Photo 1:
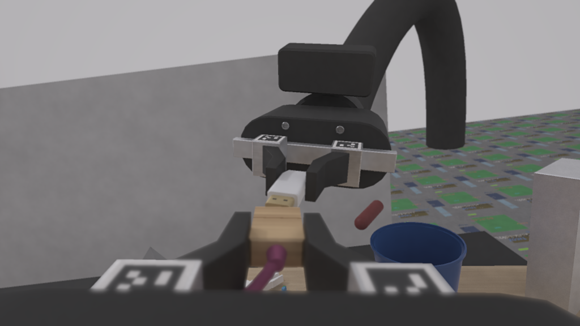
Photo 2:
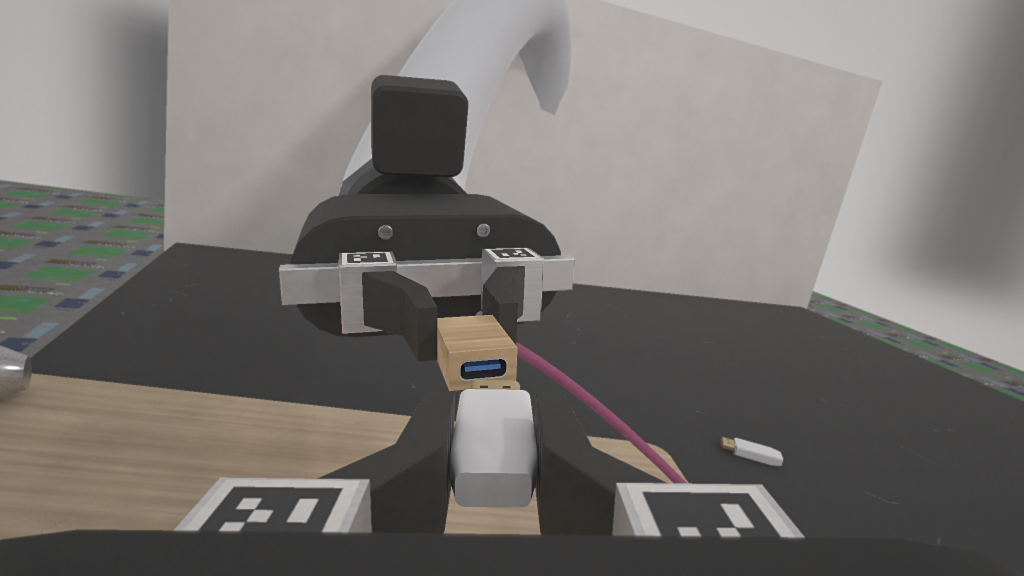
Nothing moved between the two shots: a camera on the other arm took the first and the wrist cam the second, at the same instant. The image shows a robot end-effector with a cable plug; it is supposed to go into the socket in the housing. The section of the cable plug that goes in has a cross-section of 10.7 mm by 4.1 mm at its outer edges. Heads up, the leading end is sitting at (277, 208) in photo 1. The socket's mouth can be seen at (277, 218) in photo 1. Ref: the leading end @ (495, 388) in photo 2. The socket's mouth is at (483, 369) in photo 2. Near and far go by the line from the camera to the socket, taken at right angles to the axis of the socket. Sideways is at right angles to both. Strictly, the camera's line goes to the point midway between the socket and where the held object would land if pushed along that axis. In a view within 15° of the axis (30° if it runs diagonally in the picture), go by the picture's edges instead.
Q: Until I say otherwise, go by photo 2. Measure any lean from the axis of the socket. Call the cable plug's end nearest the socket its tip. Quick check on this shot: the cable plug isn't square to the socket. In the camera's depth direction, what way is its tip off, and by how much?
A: Away from the camera, 10.7°
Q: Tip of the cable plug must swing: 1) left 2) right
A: 1
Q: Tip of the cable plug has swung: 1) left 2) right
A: 2
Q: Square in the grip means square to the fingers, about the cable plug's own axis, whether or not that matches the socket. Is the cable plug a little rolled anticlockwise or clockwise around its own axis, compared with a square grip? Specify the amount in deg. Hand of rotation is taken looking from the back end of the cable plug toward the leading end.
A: 0.0 degrees
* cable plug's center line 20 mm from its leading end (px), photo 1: (289, 189)
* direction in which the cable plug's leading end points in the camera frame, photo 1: [-0.25, 0.30, -0.92]
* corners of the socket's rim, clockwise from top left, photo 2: (460, 362), (506, 358), (506, 375), (460, 380)
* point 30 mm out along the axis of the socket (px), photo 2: (522, 437)
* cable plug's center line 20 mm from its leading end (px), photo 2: (494, 432)
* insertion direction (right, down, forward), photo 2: [-0.28, -0.28, 0.92]
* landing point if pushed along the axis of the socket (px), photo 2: (484, 369)
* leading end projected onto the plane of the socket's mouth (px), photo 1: (277, 218)
